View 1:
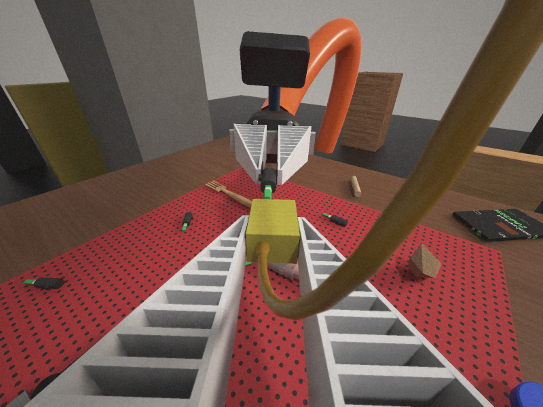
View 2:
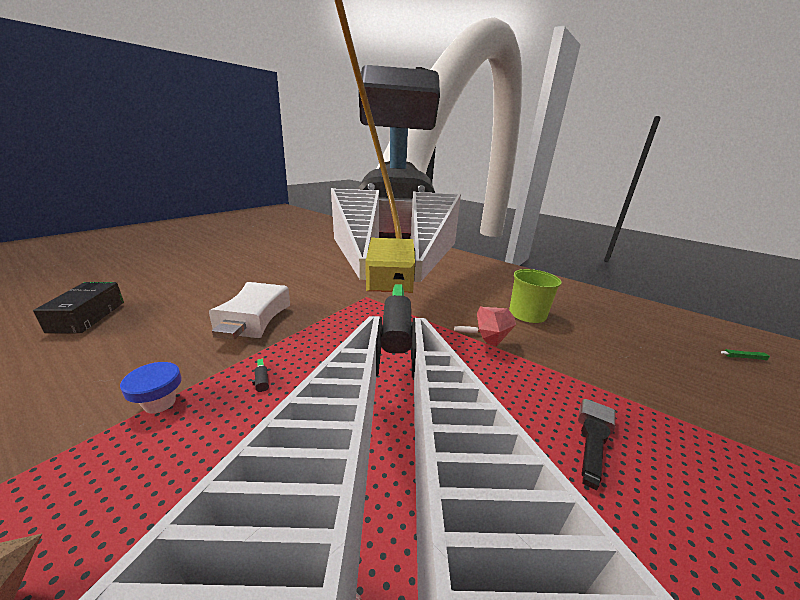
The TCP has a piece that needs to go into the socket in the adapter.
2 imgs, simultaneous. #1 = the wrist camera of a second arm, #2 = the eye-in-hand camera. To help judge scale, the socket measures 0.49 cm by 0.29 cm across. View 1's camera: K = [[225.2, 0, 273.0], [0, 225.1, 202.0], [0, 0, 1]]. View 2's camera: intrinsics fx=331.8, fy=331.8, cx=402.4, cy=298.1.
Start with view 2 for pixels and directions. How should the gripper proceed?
It's lined up and straight, so push it straight in.
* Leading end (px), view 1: x=267, y=198
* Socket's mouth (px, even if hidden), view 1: x=266, y=207
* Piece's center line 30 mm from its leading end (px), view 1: x=269, y=177
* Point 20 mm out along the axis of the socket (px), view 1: x=267, y=190
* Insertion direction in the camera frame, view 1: [-0.02, 0.50, -0.87]
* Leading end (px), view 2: x=398, y=287
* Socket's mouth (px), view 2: x=398, y=276
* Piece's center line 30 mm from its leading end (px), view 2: x=396, y=330
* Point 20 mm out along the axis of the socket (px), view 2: x=397, y=299
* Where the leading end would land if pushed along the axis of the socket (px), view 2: x=398, y=276
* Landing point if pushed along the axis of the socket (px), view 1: x=266, y=207
